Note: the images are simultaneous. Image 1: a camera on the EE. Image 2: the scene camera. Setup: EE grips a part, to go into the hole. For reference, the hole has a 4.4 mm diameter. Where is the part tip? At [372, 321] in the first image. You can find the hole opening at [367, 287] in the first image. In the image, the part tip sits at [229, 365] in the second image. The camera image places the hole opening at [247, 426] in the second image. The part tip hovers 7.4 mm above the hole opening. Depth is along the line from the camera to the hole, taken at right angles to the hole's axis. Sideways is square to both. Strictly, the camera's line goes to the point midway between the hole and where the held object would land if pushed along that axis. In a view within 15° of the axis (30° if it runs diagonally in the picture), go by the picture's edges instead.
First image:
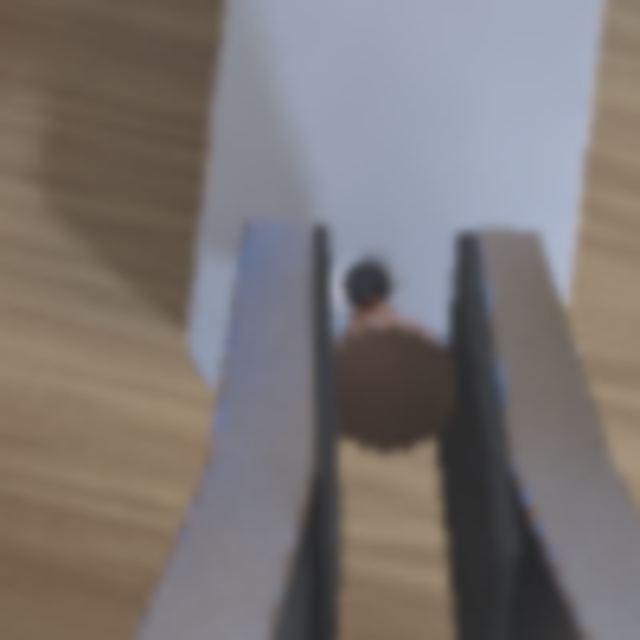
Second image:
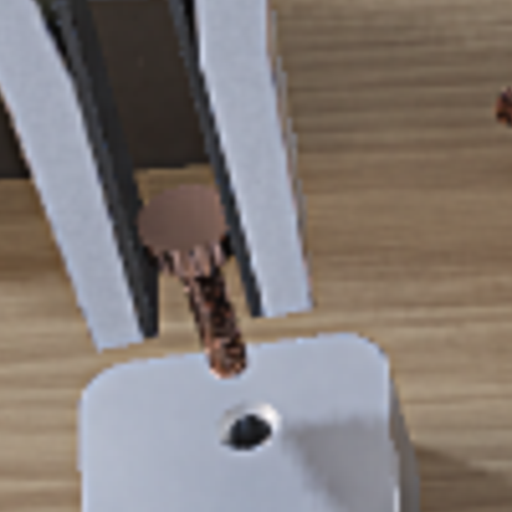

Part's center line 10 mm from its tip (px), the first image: [381, 354]
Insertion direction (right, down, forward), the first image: [-0.08, -0.04, 1.00]
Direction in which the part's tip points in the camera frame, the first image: [-0.08, -0.12, 0.99]
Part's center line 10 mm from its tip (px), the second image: [207, 292]
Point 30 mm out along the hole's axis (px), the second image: [180, 223]
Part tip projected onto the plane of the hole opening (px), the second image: [245, 413]
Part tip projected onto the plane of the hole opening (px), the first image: [366, 307]

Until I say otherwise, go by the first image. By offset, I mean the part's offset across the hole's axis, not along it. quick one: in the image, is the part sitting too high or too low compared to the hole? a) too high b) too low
b

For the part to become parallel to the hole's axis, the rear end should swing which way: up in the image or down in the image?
Up

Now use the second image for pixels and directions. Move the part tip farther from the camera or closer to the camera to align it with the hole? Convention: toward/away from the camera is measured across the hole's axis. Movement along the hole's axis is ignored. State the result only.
Closer

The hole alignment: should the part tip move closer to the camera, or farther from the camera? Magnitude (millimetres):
1.6 mm closer

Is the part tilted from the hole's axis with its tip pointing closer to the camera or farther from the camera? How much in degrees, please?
5 degrees closer

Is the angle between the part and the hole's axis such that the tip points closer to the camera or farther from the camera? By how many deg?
5 degrees closer
